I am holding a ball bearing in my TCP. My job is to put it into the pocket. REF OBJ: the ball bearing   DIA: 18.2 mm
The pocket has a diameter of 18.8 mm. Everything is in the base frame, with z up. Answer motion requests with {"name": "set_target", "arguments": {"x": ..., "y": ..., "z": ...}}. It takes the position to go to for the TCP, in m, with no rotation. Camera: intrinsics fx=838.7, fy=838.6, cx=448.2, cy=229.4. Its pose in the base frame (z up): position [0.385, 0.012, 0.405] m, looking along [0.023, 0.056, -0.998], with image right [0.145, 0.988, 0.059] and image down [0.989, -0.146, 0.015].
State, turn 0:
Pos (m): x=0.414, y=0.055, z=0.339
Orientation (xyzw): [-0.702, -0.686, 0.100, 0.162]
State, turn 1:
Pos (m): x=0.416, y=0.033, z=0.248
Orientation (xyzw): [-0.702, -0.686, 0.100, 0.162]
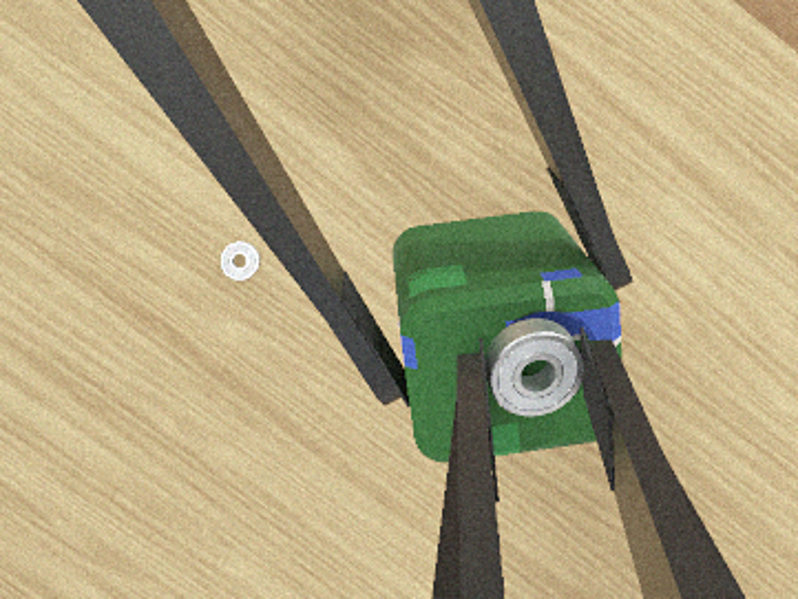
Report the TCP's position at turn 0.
x=0.414, y=0.055, z=0.339

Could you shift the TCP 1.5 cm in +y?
{"name": "set_target", "arguments": {"x": 0.416, "y": 0.048, "z": 0.248}}
